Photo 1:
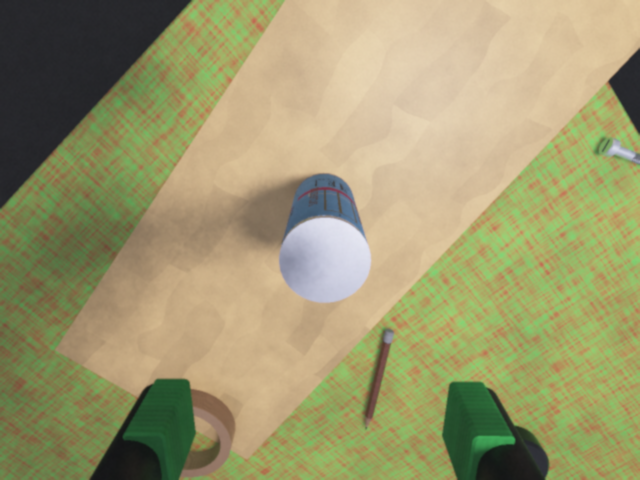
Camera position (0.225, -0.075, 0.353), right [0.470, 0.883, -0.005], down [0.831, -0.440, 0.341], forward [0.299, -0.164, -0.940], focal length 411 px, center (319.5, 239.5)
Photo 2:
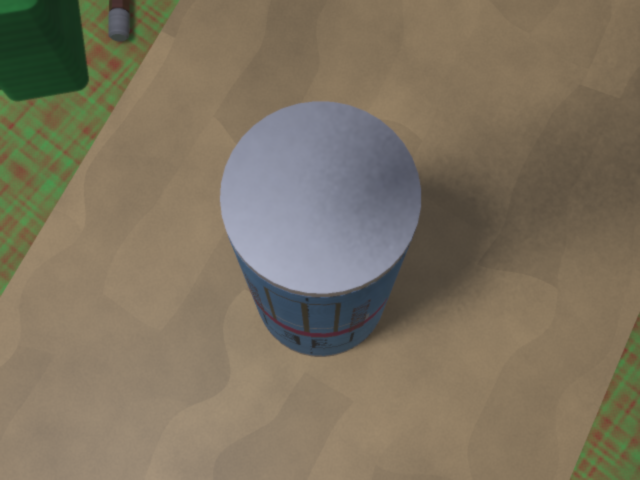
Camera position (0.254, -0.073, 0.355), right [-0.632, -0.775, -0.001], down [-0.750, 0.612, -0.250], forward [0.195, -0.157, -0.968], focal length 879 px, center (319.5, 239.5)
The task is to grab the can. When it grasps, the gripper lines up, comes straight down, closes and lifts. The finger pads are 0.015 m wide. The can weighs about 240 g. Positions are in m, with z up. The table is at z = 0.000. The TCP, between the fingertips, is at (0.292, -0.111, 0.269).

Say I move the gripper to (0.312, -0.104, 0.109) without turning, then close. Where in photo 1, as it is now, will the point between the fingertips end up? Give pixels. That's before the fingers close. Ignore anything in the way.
(346, 242)

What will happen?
A finger hits the can on the way in.
